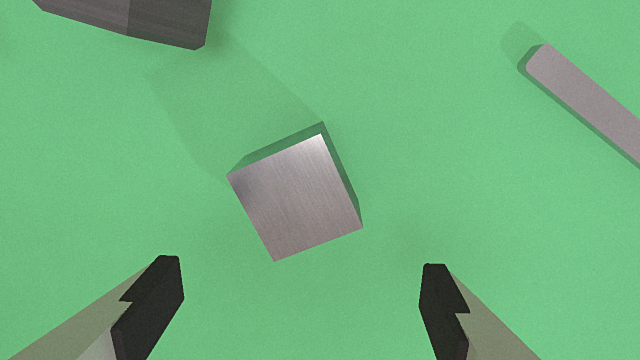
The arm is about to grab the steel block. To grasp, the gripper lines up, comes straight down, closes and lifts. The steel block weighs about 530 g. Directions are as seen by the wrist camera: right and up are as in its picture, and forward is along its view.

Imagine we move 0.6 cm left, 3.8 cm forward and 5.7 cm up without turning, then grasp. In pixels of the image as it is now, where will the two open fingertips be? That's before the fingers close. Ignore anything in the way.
(202, 131) and (383, 135)

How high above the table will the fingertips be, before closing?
1.4 cm

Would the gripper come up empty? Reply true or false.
true

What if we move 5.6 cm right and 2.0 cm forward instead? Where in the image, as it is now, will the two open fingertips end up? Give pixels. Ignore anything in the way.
(336, 264) and (543, 270)

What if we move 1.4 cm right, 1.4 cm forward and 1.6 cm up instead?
(232, 229) and (446, 235)
